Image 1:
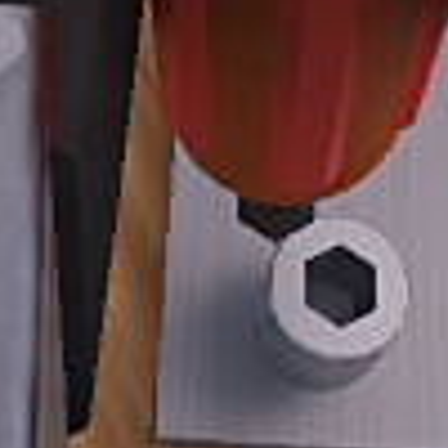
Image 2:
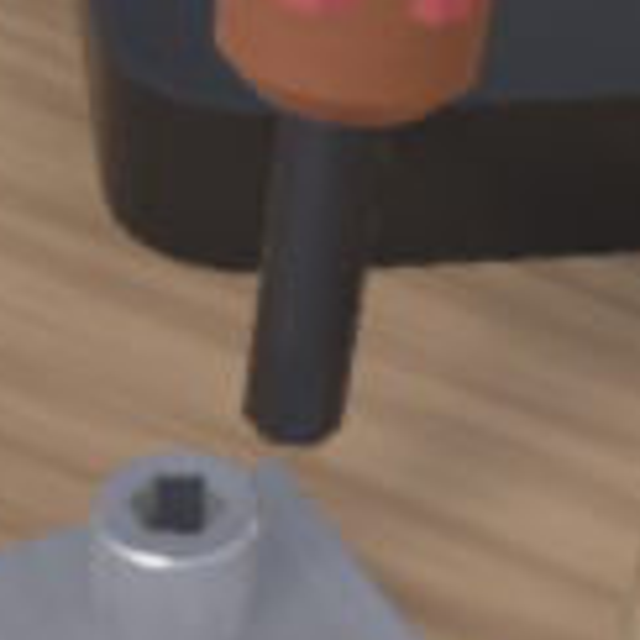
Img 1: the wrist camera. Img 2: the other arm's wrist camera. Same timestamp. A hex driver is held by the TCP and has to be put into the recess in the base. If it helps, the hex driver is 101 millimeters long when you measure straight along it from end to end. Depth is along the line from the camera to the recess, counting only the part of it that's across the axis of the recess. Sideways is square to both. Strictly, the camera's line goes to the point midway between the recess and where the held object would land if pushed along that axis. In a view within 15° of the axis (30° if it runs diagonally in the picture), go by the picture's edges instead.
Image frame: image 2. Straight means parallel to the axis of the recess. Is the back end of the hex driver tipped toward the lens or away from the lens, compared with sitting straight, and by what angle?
Away from the lens, 8.6°
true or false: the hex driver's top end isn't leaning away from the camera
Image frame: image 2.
false
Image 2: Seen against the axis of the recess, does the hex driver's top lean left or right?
right
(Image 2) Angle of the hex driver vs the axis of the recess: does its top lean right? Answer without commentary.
yes
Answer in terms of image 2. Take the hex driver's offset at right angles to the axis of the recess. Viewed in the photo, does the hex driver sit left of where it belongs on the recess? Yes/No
No
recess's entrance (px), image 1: (340, 285)
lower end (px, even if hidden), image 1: (276, 201)
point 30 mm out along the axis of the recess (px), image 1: (409, 182)
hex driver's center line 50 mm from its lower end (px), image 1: (292, 19)
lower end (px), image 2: (291, 426)
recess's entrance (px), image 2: (176, 503)
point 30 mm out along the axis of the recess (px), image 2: (172, 235)
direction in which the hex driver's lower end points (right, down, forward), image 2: [-0.13, 0.79, 0.61]
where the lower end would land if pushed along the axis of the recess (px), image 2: (288, 506)
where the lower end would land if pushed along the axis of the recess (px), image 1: (259, 233)
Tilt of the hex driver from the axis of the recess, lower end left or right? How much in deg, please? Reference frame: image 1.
right, 5.6 degrees
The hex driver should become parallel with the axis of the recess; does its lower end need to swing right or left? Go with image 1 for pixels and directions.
left
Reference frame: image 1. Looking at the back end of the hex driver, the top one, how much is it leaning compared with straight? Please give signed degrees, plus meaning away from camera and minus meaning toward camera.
-8.7°
